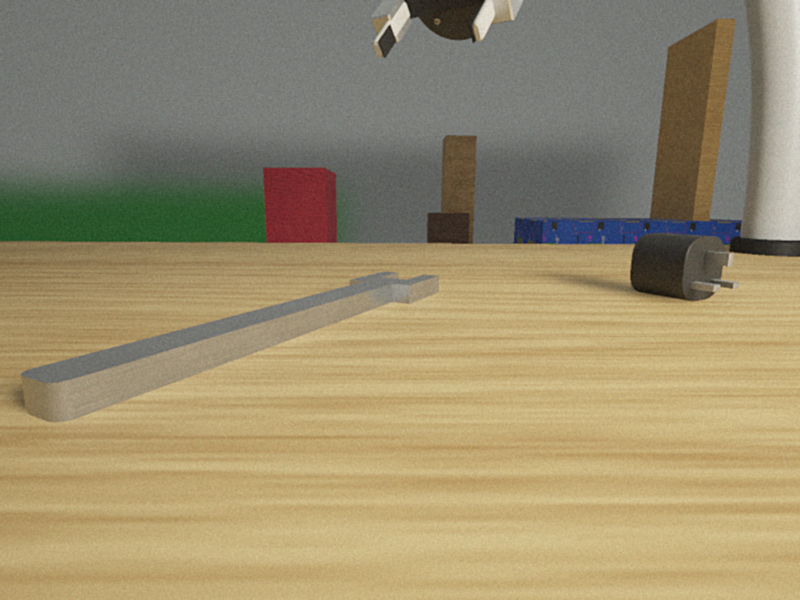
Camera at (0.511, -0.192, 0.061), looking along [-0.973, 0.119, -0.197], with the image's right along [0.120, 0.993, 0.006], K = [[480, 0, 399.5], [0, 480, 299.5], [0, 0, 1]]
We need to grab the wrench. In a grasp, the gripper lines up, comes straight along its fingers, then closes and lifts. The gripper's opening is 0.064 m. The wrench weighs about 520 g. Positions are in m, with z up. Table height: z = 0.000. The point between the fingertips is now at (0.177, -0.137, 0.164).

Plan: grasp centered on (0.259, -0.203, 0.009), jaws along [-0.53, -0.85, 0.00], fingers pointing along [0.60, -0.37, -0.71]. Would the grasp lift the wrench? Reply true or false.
true
